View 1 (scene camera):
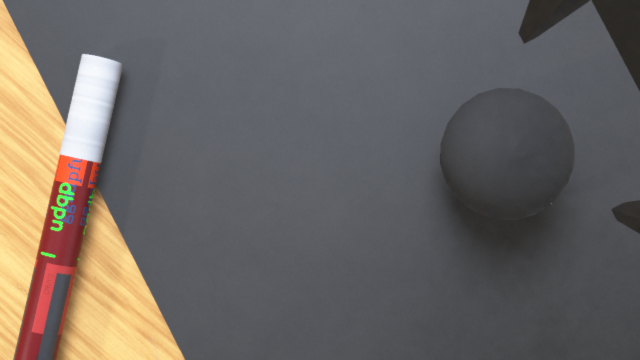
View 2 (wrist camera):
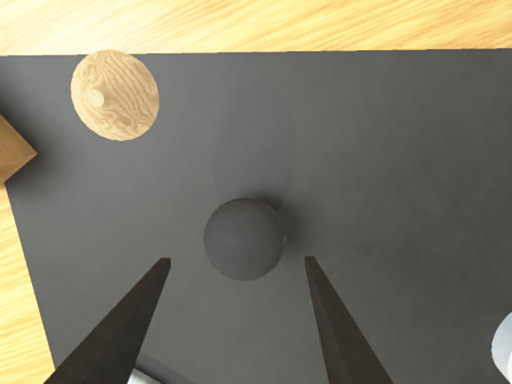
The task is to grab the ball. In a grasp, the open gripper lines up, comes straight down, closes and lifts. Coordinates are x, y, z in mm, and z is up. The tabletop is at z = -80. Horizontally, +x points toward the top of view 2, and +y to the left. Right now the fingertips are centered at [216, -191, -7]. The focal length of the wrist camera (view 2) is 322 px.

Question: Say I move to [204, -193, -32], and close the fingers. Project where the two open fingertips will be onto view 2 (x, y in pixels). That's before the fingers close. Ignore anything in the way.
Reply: [189, 256] and [301, 255]

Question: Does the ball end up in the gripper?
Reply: No
